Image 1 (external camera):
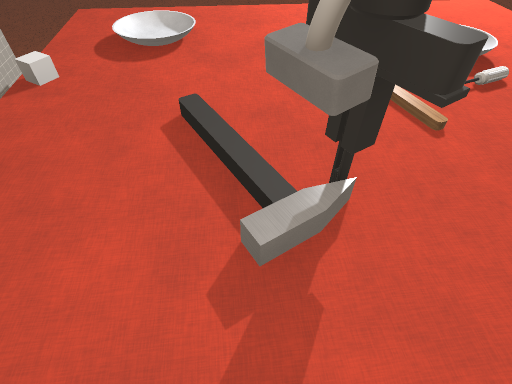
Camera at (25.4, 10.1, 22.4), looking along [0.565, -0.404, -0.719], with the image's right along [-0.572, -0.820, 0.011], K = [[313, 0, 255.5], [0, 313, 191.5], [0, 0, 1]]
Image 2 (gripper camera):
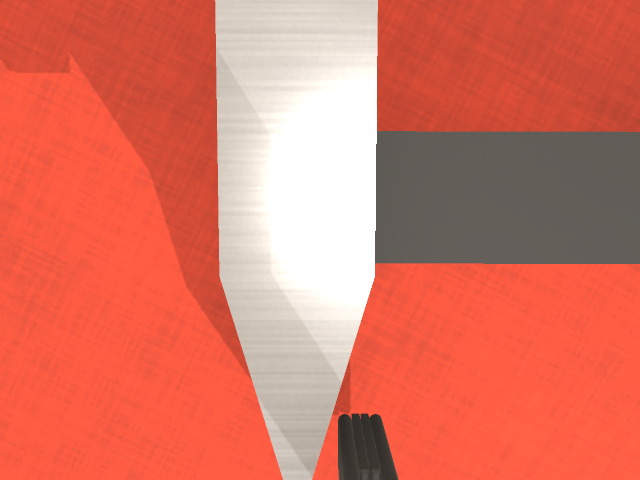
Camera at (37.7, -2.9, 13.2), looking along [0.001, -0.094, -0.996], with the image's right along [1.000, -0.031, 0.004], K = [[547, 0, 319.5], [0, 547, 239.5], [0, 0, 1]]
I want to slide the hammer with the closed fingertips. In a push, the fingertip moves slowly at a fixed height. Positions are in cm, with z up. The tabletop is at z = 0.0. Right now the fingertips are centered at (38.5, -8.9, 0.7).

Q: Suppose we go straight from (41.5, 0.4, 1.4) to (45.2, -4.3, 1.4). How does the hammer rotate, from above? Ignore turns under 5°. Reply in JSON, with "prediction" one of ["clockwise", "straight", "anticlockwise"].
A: {"prediction": "clockwise"}
